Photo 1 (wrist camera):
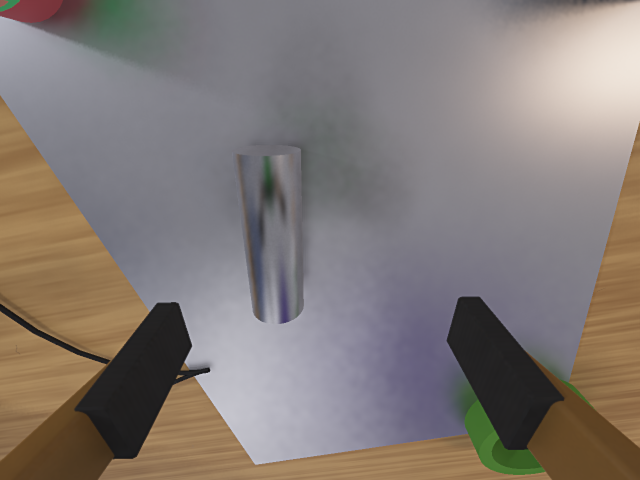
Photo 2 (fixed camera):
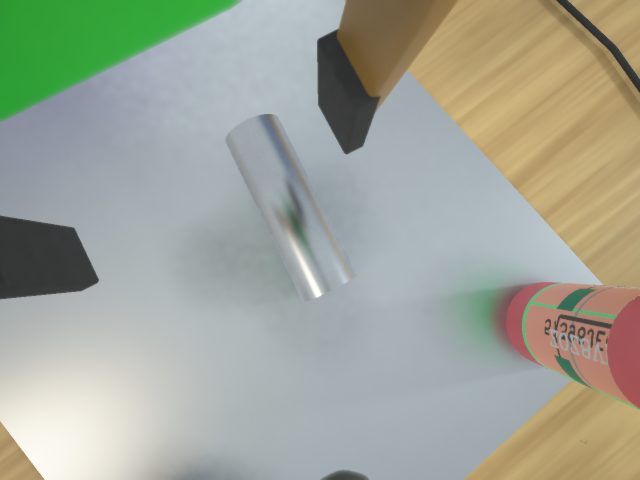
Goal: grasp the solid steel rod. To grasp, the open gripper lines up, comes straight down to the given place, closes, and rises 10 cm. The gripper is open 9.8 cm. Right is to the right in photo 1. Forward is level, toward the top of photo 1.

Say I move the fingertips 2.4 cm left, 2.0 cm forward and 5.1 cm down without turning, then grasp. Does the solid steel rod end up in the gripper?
Yes

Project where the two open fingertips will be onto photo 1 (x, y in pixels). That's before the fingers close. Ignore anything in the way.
[173, 220] and [368, 217]

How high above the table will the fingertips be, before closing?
1.3 cm

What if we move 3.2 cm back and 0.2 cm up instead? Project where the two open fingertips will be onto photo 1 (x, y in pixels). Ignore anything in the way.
[202, 386] and [436, 381]

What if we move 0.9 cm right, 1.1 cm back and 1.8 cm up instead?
[198, 392] and [495, 385]

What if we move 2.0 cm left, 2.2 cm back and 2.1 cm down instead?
[174, 326] and [380, 322]

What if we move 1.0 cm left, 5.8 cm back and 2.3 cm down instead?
[210, 374] and [391, 370]
